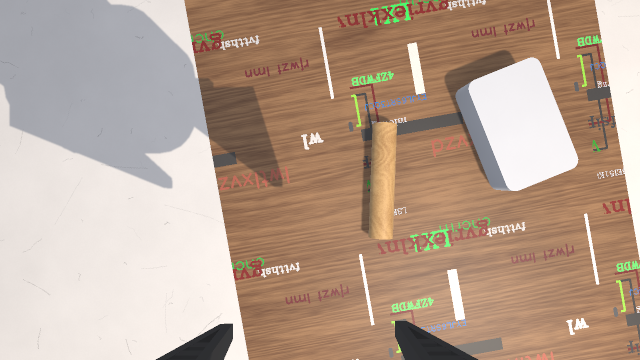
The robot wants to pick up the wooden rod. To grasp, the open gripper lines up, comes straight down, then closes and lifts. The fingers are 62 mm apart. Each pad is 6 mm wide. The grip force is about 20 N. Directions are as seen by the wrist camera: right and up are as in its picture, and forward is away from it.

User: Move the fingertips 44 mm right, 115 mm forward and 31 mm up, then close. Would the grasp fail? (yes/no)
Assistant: no

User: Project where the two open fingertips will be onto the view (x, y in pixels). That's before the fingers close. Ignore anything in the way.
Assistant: [335, 218] and [425, 217]

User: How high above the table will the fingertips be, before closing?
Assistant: 7 mm

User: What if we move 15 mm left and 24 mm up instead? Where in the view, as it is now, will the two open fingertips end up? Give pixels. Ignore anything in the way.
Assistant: [192, 269] and [355, 267]

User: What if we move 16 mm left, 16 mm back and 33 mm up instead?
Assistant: [174, 254] and [357, 251]

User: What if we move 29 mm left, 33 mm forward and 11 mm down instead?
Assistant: [187, 325] and [319, 323]

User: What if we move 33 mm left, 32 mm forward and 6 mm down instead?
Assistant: [178, 315] and [310, 313]

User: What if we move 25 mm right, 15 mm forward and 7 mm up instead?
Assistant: [301, 299] and [448, 297]

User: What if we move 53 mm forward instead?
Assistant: [256, 290] and [374, 288]
